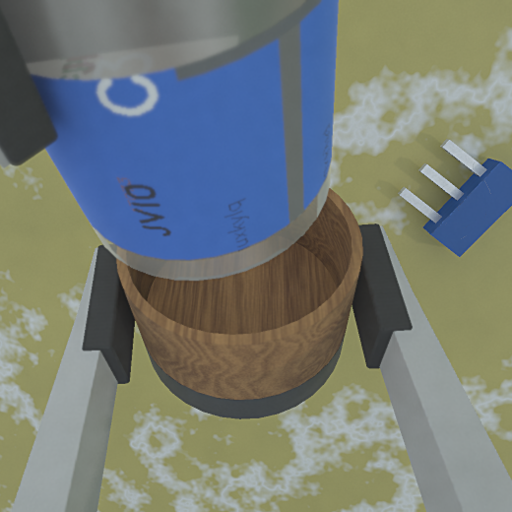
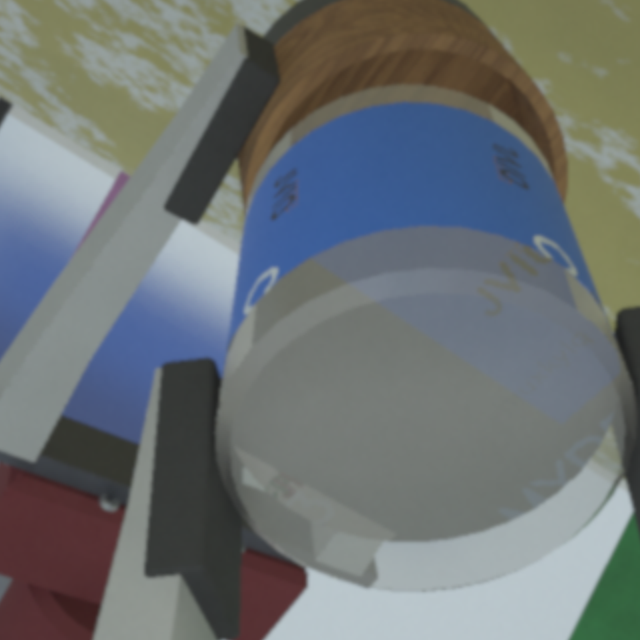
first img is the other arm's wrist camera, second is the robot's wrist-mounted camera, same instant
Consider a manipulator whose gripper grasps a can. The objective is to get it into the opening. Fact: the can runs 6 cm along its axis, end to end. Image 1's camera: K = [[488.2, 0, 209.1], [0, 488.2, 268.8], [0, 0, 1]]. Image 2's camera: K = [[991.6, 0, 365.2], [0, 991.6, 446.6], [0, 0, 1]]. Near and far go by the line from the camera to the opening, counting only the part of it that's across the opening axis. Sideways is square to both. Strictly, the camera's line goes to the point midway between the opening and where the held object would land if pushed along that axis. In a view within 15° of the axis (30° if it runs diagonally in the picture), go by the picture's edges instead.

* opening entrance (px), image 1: (236, 238)
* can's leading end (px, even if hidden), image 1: (207, 183)
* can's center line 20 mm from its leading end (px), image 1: (189, 113)
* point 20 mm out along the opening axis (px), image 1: (232, 179)
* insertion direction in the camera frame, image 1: [0.09, 0.63, 0.77]
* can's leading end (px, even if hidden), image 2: (402, 236)
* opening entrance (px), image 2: (408, 203)
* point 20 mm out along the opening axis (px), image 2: (429, 252)
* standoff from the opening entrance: 19.3 mm
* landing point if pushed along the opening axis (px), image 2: (383, 190)
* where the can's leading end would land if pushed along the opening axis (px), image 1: (214, 240)

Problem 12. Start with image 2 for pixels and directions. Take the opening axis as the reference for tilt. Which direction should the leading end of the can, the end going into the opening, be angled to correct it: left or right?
left

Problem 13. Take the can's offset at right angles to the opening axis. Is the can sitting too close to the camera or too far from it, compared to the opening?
Too close

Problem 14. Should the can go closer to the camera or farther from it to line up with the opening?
Farther

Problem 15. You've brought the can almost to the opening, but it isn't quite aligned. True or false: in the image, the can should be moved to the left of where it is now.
False

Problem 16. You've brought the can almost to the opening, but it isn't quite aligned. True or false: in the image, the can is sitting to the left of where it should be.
True
